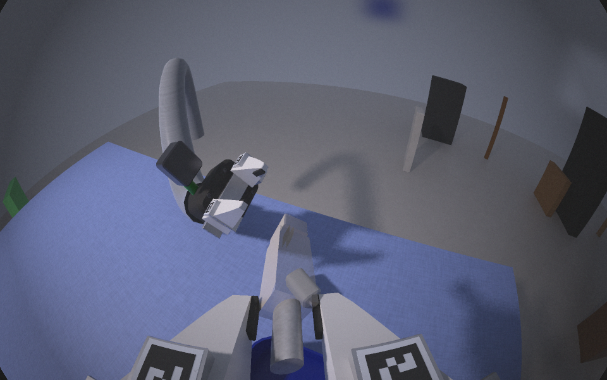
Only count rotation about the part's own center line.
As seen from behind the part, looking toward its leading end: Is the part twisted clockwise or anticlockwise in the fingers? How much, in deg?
Clockwise, 29 degrees
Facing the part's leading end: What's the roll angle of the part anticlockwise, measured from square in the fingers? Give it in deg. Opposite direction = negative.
29
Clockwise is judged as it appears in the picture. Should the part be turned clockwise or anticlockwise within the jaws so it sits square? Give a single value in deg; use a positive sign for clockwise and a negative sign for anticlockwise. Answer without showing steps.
-29
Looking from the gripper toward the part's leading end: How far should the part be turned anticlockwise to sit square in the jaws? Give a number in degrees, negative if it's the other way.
29
